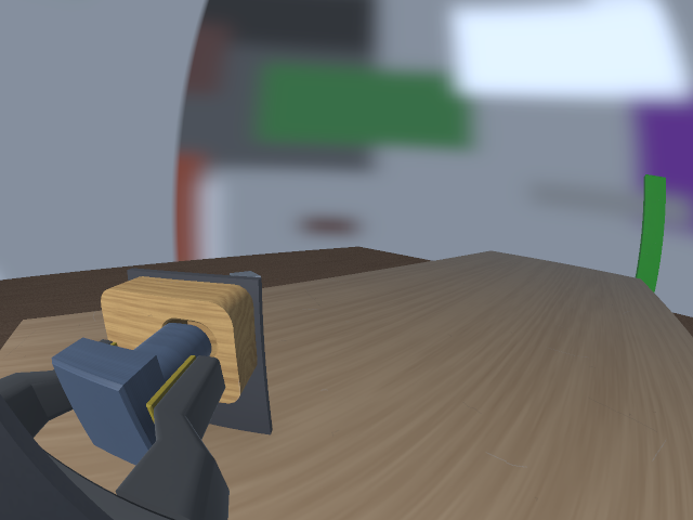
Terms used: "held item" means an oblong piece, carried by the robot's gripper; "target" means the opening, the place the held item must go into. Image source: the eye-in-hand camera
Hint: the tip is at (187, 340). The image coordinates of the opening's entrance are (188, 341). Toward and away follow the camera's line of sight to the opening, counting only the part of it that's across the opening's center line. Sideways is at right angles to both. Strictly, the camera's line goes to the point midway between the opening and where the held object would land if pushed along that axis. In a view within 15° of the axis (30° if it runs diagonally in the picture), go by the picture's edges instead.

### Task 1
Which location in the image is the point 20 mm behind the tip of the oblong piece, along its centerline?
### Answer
(155, 370)

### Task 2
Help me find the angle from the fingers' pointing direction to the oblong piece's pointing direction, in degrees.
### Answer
2

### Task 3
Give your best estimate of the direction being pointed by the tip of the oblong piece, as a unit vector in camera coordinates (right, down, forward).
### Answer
[0.03, -0.23, 0.97]

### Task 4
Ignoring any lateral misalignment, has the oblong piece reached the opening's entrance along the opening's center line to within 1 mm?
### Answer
yes

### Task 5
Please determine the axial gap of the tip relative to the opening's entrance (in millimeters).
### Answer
1

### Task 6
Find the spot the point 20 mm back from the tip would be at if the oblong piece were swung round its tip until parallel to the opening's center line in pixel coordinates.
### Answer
(156, 368)

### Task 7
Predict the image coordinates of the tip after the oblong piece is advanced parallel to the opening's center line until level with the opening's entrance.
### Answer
(188, 339)

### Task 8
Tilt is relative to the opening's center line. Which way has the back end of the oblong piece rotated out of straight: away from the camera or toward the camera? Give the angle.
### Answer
Away from the camera, 3°

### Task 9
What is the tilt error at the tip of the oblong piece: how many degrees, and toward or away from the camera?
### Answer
3° toward the camera

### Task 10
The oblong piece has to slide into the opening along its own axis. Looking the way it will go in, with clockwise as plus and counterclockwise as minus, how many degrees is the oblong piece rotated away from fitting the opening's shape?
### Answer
-3°

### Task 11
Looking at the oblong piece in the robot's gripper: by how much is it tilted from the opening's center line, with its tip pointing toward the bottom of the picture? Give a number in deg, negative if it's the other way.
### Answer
-1
